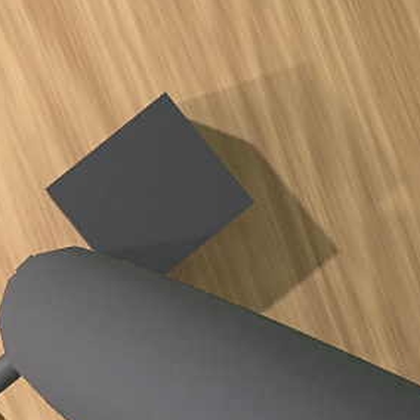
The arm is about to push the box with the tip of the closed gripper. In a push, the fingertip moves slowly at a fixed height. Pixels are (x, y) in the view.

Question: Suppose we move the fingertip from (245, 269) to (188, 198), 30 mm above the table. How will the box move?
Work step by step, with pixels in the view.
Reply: In the view, it goes mostly up.
The center of mass is at (148, 200).
The push's line passes right of the center of mass.
Pushing up, right of the center of mass, turns it counterclockwise.
Answer: It slides, and turns counterclockwise by about 15° (seen from above).
